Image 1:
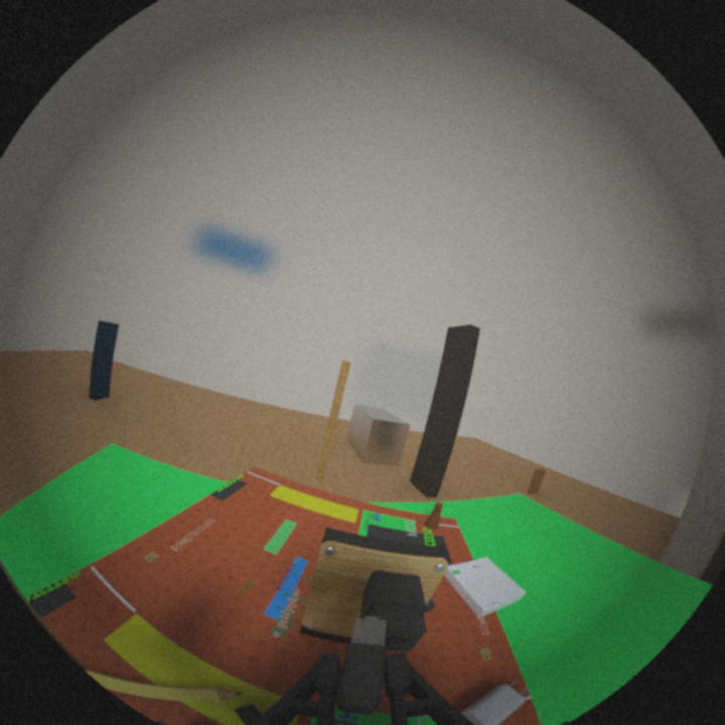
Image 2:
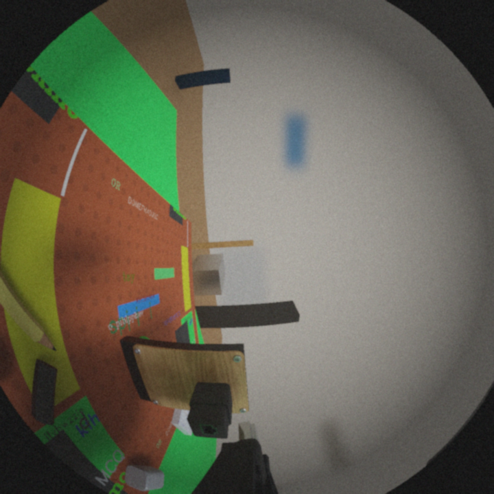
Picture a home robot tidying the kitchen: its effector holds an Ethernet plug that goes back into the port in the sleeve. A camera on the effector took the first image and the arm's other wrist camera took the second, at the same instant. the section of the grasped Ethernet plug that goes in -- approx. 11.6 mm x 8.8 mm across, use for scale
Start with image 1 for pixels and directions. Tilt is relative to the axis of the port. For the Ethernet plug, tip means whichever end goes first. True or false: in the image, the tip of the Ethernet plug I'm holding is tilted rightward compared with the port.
True
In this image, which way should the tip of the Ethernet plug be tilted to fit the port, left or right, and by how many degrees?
Left, 4 degrees
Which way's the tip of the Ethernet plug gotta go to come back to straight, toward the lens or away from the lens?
Toward
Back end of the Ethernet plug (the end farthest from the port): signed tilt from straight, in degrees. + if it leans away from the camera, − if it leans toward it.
-4°
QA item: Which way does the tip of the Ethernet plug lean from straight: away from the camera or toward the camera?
The tip leans 4° away from the camera.
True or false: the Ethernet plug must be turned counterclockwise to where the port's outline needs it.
False
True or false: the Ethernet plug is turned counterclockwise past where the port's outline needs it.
True
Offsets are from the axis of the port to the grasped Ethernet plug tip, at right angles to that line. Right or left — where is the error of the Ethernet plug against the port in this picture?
Left
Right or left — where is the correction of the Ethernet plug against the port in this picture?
Right
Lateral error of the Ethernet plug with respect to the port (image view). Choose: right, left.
Left
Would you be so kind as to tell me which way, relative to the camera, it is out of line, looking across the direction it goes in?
Toward the camera
